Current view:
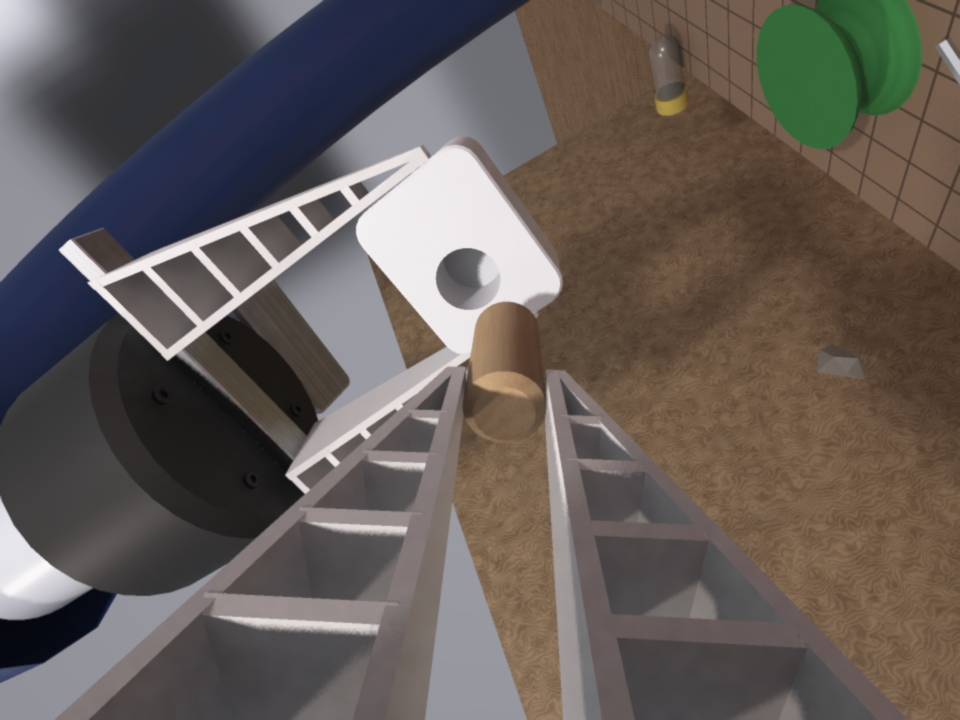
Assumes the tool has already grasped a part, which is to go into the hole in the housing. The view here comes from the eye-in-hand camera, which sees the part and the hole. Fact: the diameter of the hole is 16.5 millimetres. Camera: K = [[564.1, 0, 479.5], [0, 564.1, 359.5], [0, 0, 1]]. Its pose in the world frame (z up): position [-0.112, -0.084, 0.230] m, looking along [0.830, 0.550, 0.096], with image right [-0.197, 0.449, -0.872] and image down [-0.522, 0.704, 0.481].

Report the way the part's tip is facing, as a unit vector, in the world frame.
[0.96, 0.20, -0.18]
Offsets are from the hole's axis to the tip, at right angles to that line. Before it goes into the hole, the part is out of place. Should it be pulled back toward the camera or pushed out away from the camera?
Pulled back
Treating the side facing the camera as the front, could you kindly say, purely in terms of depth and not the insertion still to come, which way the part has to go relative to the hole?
Toward the front
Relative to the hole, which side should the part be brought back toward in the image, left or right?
Left
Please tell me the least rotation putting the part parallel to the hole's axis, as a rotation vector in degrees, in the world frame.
[0, 0, 0]
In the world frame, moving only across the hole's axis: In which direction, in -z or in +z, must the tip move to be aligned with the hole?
+z
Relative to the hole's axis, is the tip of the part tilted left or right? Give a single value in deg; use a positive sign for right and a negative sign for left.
0.0
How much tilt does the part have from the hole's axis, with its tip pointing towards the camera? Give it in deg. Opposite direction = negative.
0.0
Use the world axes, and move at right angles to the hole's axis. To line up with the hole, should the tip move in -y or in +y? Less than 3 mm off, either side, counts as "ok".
-y
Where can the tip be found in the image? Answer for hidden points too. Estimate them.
[506, 328]
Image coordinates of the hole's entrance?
[467, 279]
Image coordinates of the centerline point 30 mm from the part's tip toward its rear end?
[504, 392]
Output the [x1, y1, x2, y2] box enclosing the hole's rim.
[435, 247, 500, 310]
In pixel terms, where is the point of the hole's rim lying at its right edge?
[500, 283]
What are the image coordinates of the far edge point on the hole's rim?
[464, 309]
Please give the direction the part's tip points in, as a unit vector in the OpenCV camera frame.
[0.06, -0.45, 0.89]
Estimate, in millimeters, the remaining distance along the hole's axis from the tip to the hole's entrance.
14 mm
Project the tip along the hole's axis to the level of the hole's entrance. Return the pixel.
[507, 306]
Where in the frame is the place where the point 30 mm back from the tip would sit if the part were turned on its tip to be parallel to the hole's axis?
[504, 392]
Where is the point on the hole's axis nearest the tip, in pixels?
[463, 299]
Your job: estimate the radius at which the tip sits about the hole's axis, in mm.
12 mm
